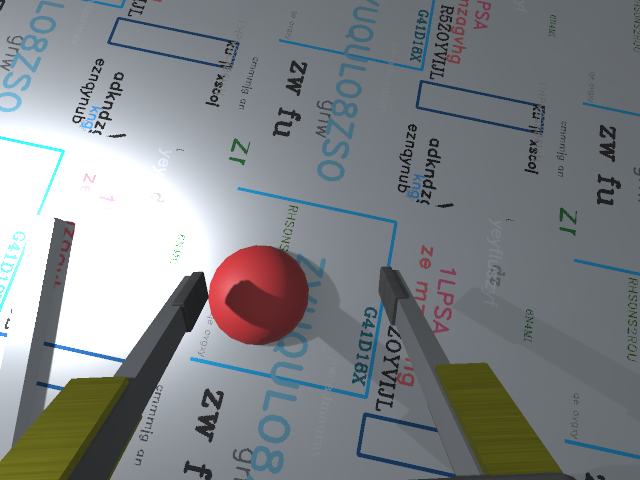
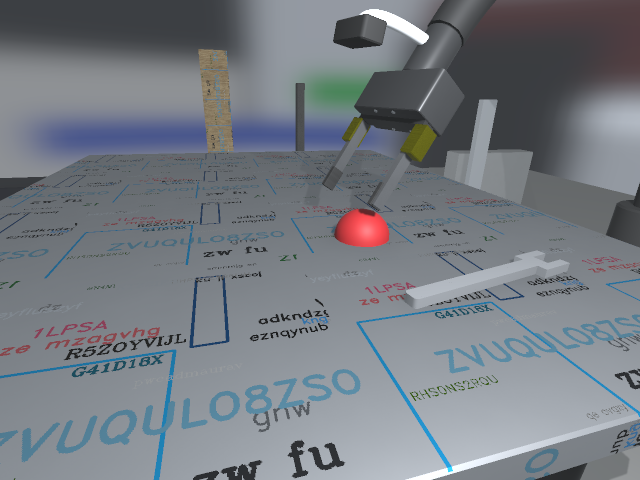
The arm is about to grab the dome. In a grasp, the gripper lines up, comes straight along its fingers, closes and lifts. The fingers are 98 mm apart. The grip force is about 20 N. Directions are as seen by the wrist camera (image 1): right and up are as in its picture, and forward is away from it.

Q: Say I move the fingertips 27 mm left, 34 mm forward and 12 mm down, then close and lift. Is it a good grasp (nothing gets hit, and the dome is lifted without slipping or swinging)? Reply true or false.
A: true
